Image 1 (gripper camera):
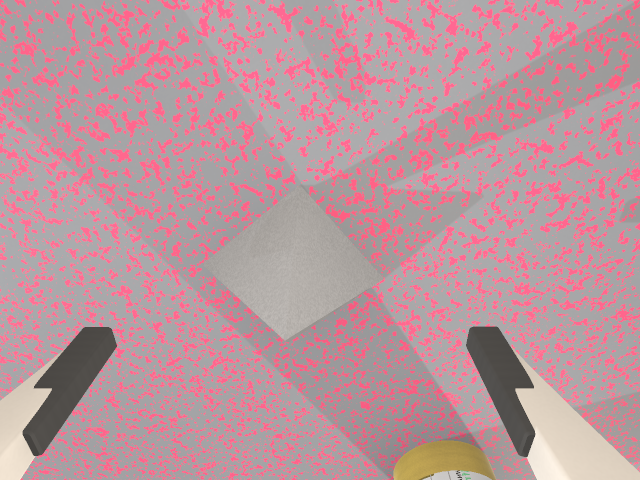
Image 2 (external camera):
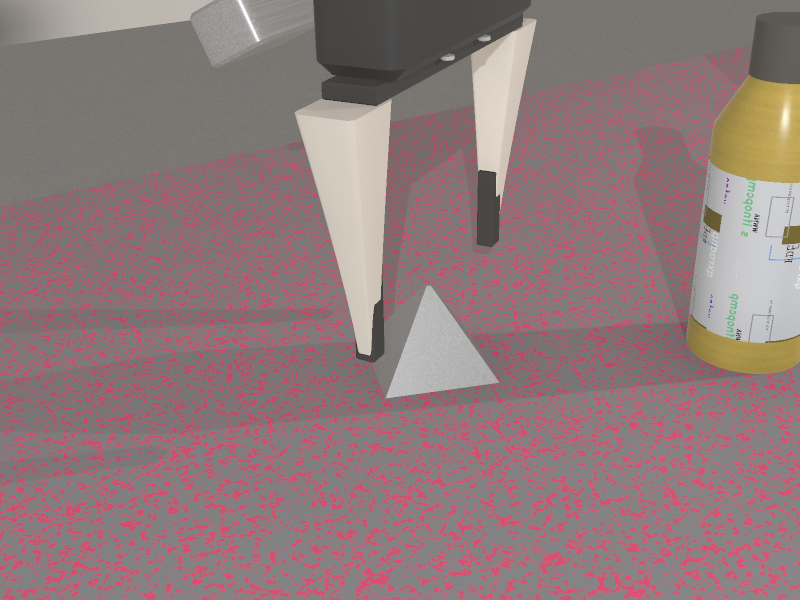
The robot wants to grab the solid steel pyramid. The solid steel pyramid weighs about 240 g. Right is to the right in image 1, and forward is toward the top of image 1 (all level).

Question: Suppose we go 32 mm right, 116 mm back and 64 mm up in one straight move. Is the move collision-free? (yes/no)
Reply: no
